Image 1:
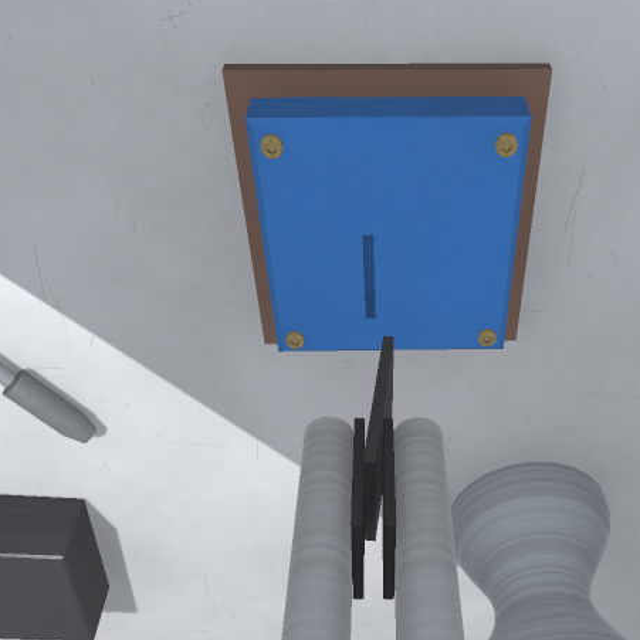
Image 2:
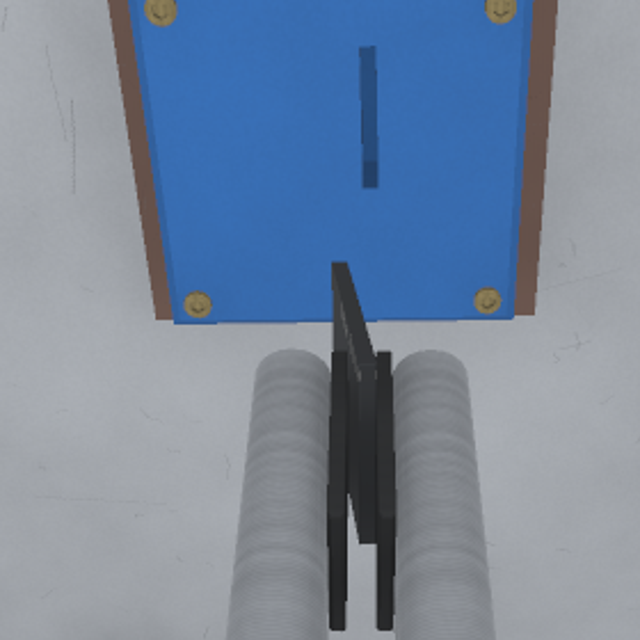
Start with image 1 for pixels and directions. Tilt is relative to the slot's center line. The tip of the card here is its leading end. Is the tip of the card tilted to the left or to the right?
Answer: The tip is tilted to the right.
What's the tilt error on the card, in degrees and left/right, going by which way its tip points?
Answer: 7° right
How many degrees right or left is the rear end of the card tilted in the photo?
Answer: 7° left.
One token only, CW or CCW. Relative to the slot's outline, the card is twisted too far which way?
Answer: CW
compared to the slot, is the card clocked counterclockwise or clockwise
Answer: clockwise
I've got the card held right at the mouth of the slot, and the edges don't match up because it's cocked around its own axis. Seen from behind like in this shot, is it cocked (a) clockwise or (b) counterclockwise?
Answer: a
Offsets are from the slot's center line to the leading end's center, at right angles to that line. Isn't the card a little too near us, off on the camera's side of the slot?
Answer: Yes
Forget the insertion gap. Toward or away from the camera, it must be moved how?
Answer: Away from the camera
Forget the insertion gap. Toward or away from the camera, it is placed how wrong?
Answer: Too much toward the camera
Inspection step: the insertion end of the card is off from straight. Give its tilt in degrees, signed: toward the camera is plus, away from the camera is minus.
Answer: 6°
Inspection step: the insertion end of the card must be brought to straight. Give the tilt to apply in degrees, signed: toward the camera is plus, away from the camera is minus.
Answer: -6°
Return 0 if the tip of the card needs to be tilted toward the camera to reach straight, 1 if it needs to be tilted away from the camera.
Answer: 1
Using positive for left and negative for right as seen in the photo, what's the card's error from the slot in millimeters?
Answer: -4.2 mm
